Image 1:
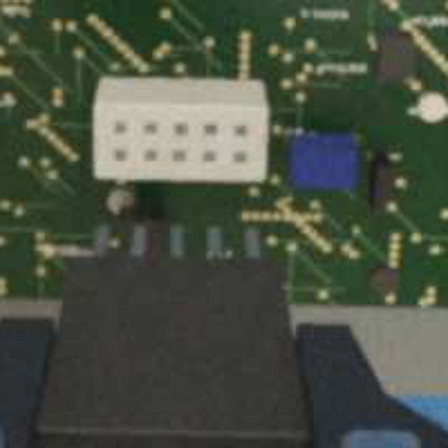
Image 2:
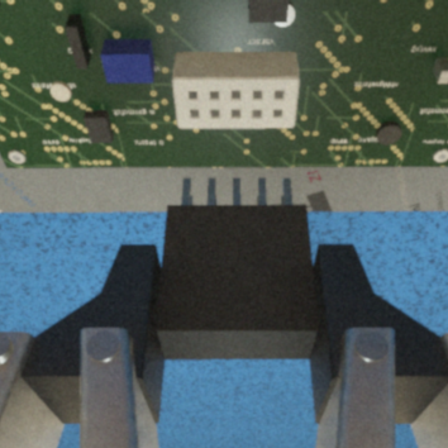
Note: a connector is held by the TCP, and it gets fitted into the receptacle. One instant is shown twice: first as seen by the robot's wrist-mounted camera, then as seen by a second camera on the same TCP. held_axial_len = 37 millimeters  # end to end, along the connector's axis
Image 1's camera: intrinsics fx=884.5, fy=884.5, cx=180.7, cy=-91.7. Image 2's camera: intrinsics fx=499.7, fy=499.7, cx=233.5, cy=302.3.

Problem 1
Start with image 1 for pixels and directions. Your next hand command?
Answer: It's lined up and straight, so guide it straight in.
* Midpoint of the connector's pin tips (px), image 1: [176, 247]
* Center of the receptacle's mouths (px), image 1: [180, 144]
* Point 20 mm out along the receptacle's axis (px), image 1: [178, 212]
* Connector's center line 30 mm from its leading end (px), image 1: [172, 423]
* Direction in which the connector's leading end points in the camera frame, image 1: [0.01, -0.25, 0.97]
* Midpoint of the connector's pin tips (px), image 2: [236, 189]
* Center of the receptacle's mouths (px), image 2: [236, 104]
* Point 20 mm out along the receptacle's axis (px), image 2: [236, 162]
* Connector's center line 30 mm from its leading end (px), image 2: [237, 312]
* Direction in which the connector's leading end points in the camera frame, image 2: [0.00, -0.84, 0.54]
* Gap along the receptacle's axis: 28 mm
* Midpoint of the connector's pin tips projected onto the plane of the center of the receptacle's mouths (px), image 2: [236, 104]
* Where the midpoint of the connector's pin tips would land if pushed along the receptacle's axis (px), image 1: [179, 144]
